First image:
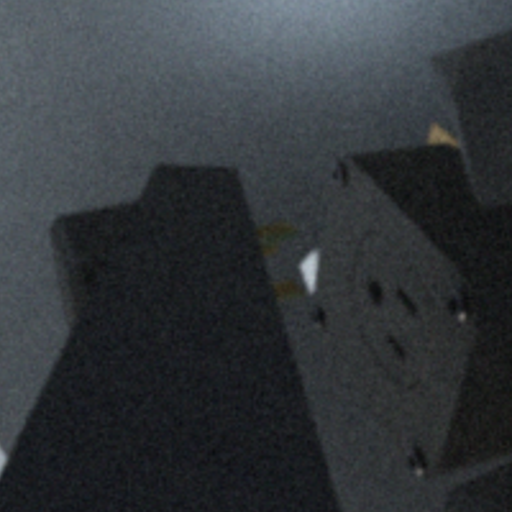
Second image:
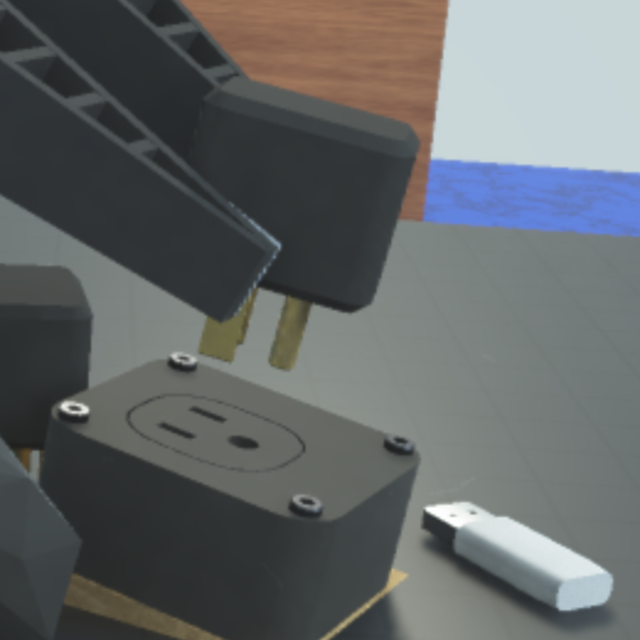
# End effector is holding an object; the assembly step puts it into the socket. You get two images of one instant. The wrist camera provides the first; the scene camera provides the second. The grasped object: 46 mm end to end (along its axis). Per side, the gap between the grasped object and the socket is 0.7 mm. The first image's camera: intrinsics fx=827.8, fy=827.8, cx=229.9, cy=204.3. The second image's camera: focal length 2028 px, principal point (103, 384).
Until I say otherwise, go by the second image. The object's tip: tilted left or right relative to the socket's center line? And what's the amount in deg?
left, 3°
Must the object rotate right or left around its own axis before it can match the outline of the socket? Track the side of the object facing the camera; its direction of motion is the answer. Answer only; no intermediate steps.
left
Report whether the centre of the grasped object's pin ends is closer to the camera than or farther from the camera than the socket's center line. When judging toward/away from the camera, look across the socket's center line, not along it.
closer
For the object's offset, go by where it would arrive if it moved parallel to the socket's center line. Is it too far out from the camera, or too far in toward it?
Too far in toward the camera, 16.1 mm.
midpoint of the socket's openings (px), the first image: (389, 309)
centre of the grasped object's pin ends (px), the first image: (286, 250)
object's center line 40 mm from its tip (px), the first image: (94, 292)
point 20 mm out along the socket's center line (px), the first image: (304, 327)
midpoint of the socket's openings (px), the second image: (215, 431)
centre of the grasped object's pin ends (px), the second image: (248, 356)
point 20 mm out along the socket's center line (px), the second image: (237, 333)
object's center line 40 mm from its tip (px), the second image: (308, 139)
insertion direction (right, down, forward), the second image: [-0.18, 0.92, 0.36]
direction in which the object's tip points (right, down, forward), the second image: [-0.23, 0.92, 0.31]
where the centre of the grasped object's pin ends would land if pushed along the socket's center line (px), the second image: (223, 467)
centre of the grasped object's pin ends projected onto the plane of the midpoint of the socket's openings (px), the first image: (378, 234)
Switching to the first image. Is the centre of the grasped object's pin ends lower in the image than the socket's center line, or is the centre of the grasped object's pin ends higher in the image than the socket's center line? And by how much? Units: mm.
higher, 16.1 mm
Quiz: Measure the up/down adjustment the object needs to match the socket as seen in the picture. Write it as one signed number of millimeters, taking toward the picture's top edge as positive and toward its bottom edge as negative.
-16.1 mm
